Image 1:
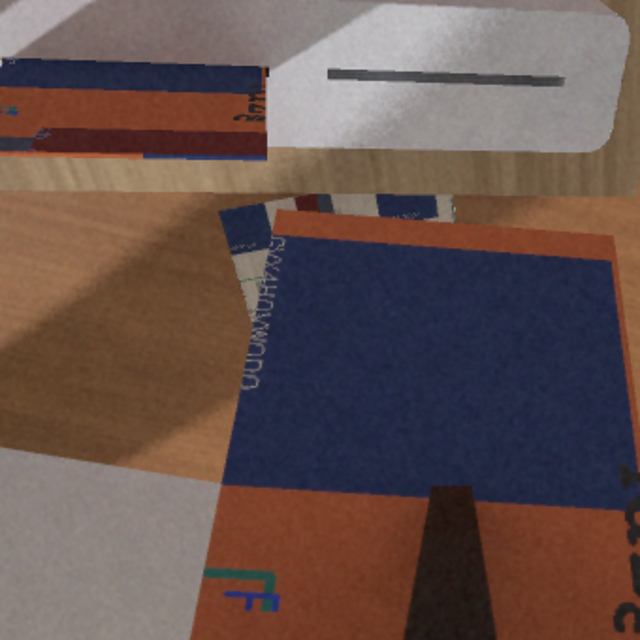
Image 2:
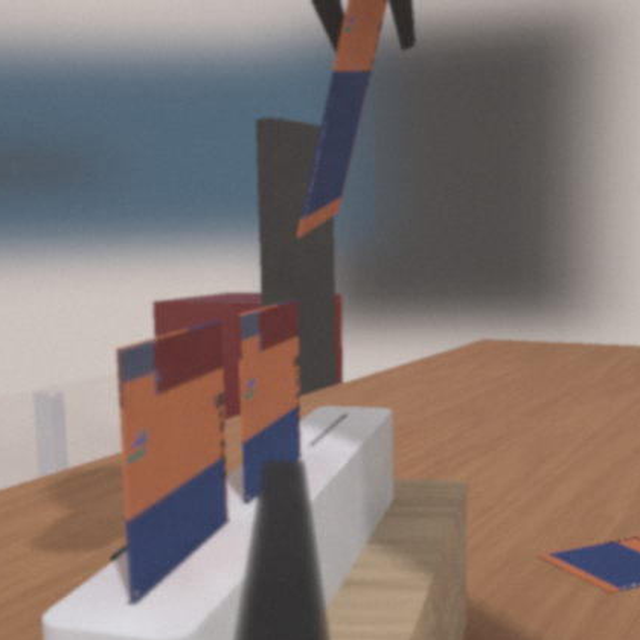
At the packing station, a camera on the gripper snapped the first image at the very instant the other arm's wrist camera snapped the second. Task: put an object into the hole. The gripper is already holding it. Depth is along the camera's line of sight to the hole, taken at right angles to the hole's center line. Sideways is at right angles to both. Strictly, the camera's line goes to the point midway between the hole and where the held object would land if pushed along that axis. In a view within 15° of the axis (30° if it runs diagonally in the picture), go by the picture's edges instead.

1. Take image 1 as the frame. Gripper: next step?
Swing the object's back end 16° right and 10° to the near side, pivoting on its tip. Move the object 12.0 mm right and 5.8 mm to the far side. Then guide it straight in.
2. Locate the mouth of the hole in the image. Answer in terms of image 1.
(448, 78)
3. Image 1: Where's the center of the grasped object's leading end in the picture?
(446, 223)
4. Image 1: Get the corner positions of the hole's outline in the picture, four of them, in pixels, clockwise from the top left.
(327, 68), (565, 76), (563, 87), (327, 79)
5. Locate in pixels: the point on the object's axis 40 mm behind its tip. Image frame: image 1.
(440, 425)
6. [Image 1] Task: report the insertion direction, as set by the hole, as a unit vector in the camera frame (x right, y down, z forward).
[-0.15, -0.62, 0.77]
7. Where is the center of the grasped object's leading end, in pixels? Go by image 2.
(319, 223)
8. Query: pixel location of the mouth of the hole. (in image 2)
(330, 428)
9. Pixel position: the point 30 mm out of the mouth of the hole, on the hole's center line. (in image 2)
(328, 348)
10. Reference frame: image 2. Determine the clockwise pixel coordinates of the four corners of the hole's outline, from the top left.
(307, 445), (344, 413), (349, 413), (314, 445)
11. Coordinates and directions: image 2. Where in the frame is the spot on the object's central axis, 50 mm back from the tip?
(352, 75)
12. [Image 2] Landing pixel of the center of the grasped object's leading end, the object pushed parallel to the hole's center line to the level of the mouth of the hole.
(323, 436)
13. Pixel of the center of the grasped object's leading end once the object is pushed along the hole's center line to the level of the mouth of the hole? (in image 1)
(391, 80)
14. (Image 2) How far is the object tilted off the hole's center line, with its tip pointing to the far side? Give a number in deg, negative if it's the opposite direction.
13
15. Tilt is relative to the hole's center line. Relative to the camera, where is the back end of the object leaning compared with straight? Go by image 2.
Toward the camera
